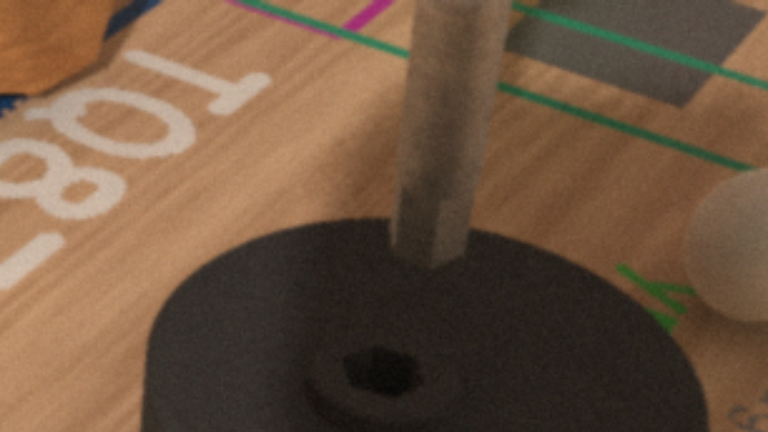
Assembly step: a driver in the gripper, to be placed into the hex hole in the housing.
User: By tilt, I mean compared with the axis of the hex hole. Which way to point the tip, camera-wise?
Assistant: Toward the camera.
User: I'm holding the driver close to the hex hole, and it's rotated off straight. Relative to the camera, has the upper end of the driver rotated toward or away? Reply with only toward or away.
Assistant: toward
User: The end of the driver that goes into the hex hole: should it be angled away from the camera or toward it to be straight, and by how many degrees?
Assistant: Toward the camera, 12°
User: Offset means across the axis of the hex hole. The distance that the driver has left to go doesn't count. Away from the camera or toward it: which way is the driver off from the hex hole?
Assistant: away
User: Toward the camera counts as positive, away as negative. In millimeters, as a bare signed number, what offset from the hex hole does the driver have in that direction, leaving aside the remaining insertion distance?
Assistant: -14.4
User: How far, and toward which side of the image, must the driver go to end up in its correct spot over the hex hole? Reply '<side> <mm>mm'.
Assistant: left 1.8mm
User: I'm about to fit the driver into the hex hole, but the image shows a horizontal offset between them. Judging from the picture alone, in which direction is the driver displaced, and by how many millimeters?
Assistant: Right, 1.8 mm.
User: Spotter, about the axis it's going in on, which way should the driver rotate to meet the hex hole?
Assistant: Counterclockwise
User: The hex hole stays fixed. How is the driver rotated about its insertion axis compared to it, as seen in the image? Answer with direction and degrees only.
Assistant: clockwise 8 degrees
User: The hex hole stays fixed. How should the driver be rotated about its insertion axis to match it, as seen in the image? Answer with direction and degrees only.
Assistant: counterclockwise 8 degrees
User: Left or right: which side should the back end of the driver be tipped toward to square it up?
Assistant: Right
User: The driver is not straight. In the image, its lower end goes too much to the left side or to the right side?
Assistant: right
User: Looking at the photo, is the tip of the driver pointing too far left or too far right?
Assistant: It's pointing too far right.
